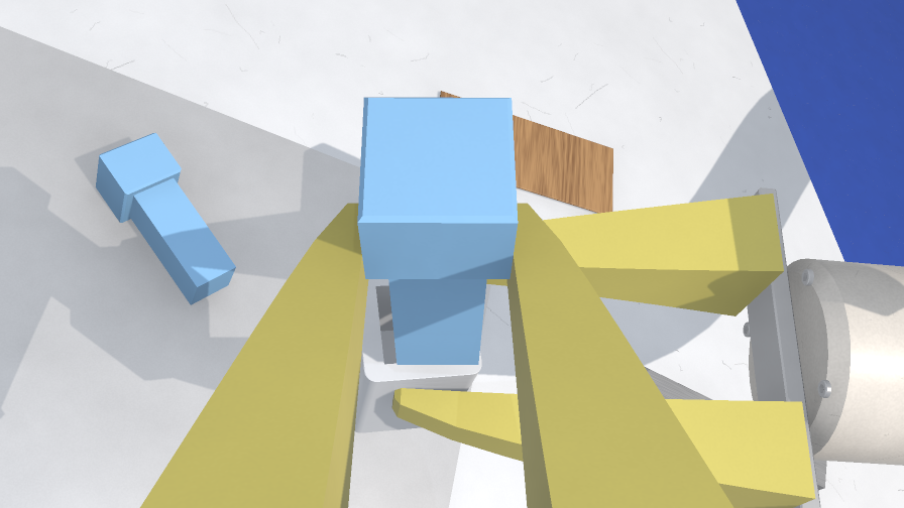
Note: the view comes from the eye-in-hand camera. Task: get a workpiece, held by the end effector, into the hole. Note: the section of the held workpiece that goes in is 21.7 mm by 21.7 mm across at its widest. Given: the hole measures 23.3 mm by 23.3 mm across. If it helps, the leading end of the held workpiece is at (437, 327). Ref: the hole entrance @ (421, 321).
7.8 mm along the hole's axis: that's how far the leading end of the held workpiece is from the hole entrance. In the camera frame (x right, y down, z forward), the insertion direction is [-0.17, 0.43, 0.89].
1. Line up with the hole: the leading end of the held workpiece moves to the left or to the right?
Left

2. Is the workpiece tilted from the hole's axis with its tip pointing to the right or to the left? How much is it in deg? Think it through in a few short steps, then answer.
Tip at (437, 327)
50 mm back along its center line: (437, 232)
If it were straight, that would be at (472, 246)
The difference has a component of 37.7 px to the left
At about 4.47 px/mm, that's 37.7 / 4.47 = 8.4 mm
Its tail end leans asin(8.4 / 50) = 10° that way, so its tip points to the right
So: 10° right

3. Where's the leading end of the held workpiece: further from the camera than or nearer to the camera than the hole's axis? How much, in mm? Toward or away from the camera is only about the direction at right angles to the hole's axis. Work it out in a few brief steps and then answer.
Tip at (437, 327), hole at (421, 321)
Gap along the axis ≈ 7.8 mm
Pushed straight in, it lands at (433, 337)
Its miss has a component of 10.3 px nearer to the camera
Scale that way ≈ 3.31 px/mm
Offset = 10.3 / 3.31 = 3.1 mm
So: 3.1 mm nearer

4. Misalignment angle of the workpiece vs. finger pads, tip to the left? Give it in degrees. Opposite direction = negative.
0

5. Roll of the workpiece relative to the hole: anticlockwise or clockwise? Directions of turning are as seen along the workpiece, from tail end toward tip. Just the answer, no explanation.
Clockwise

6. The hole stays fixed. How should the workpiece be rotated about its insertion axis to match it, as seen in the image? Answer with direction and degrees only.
counterclockwise 8 degrees
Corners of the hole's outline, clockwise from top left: (375, 286), (456, 281), (467, 358), (384, 364)
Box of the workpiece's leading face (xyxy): [396, 292, 478, 364]
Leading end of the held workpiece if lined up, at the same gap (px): (425, 311)
